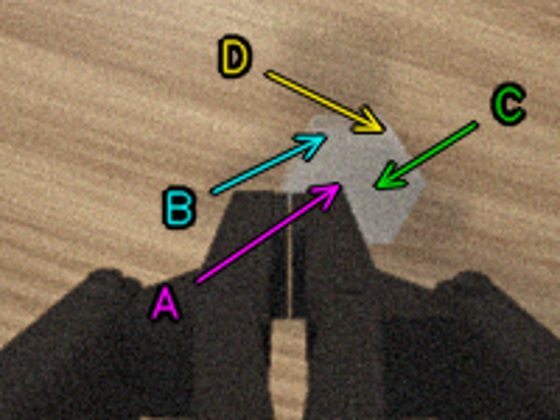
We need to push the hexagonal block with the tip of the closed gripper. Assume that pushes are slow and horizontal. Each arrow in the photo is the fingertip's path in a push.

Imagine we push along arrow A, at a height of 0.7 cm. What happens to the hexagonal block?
It slides along with almost no turn.
